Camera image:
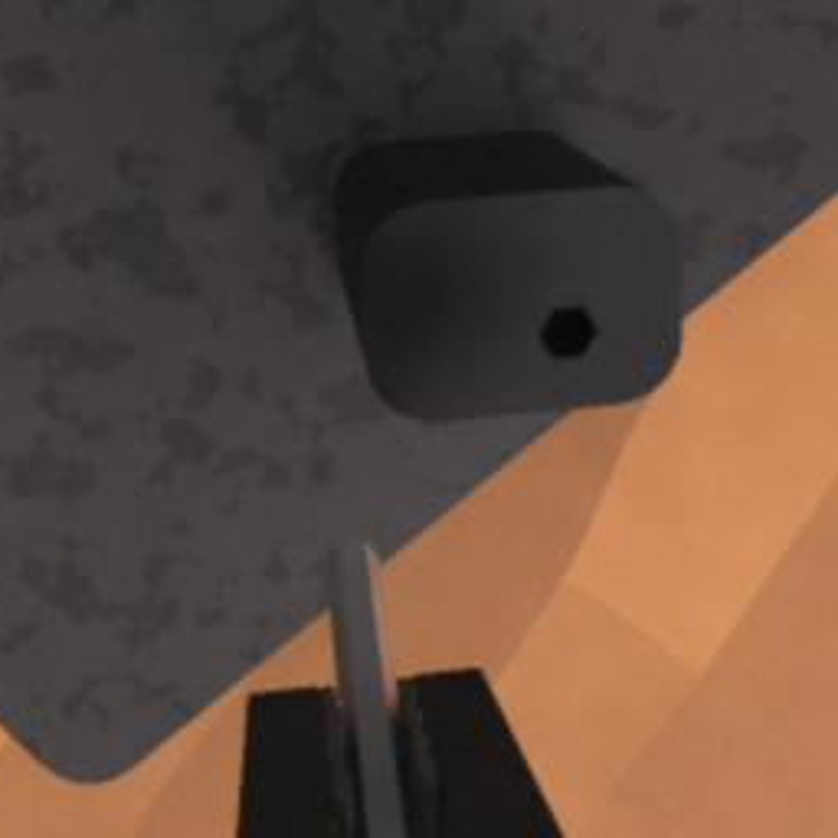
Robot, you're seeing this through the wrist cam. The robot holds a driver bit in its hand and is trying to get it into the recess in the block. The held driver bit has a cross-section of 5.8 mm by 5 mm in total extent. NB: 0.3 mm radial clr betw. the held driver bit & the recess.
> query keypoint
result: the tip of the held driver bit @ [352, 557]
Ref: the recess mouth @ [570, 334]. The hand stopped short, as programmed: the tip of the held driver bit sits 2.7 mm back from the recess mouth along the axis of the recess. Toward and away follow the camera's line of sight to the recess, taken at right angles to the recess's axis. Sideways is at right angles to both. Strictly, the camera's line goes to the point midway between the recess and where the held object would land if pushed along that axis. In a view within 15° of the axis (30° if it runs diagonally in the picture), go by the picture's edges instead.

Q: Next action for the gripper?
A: Tilt the driver bit's rear end 4.3 degrees right and 8.8 degrees towards the camera, pivoting on its tip. Shift the driver bit 31.3 mm right and 12.6 mm towards the camera. Then push it straight in.
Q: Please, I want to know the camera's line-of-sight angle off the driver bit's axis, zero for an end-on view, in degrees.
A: 41.0
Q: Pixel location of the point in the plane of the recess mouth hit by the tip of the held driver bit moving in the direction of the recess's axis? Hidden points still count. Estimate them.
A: [349, 543]
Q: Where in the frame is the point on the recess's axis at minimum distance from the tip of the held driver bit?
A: [577, 343]
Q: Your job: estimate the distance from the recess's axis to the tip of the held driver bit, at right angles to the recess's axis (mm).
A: 33.7
